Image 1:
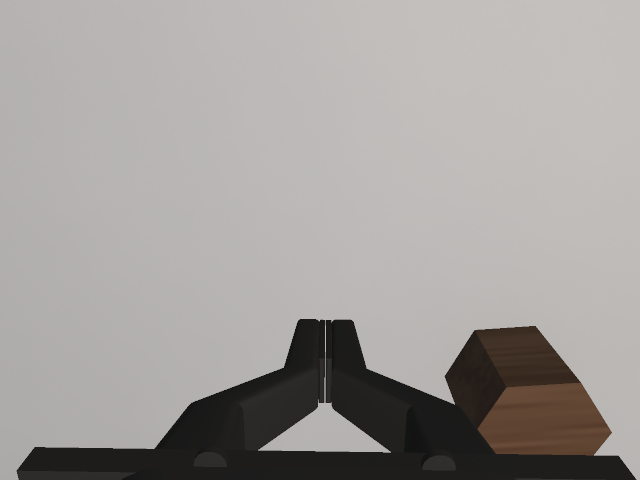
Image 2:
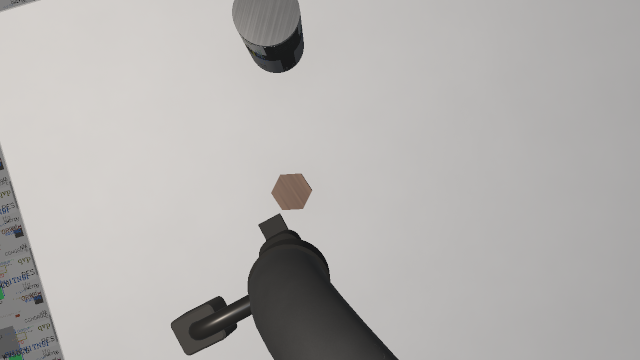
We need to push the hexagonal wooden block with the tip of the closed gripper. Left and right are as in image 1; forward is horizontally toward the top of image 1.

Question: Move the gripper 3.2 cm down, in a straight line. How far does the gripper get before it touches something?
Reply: About 2.5 cm

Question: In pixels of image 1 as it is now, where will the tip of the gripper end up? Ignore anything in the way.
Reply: (325, 289)

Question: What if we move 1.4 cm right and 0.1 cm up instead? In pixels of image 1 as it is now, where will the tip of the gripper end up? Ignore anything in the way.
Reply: (377, 341)

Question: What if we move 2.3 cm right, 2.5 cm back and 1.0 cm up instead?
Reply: (410, 441)

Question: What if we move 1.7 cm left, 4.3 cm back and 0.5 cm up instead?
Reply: (266, 478)

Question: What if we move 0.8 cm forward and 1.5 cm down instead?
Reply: (325, 290)

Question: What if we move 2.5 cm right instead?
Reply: (418, 340)
